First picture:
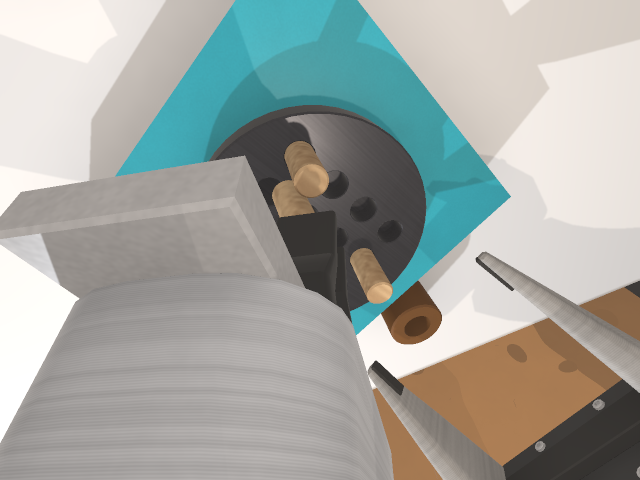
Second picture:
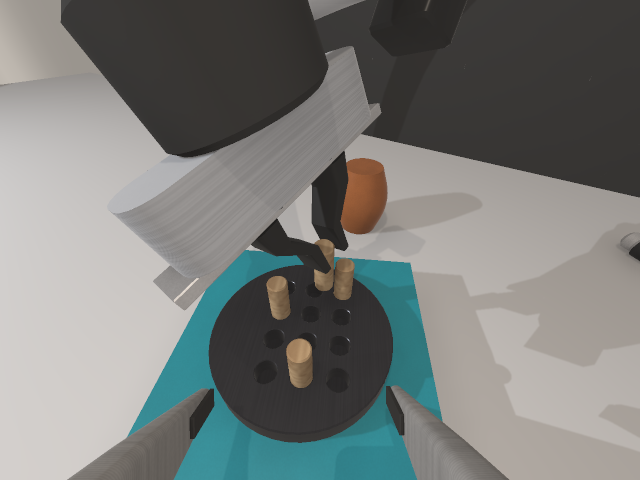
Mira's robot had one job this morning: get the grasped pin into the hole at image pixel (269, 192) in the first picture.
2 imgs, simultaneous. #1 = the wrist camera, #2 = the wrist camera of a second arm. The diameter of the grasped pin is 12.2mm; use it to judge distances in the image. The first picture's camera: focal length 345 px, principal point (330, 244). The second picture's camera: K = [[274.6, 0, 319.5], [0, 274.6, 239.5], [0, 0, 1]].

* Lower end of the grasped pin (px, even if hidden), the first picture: (287, 193)
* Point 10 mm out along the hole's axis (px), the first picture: (271, 202)
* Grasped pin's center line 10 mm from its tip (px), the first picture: (293, 206)
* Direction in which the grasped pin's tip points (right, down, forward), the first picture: [-0.31, -0.59, 0.74]
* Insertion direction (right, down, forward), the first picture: [-0.22, -0.52, 0.82]
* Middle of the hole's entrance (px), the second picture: (314, 289)
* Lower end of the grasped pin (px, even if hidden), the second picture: (324, 283)
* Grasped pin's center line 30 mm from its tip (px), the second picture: (323, 256)
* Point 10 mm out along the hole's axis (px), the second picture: (314, 280)
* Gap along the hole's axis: 10.2 mm
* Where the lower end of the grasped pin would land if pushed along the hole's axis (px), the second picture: (323, 293)
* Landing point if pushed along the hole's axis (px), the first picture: (284, 183)
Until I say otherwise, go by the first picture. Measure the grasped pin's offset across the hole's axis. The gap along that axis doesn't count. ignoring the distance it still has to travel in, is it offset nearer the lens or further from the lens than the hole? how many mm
nearer the lens, 2.4 mm
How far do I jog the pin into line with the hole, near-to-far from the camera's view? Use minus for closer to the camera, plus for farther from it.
+2.4 mm
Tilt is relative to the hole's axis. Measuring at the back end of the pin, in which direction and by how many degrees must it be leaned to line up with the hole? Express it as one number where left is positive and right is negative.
+5.0°
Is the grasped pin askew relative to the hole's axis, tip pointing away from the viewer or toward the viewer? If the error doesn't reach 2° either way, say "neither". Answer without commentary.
Toward
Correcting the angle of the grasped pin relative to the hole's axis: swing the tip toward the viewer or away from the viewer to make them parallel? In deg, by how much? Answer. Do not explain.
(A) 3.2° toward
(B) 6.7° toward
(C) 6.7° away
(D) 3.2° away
C
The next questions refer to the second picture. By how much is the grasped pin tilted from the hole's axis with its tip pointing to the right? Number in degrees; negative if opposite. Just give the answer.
1.2
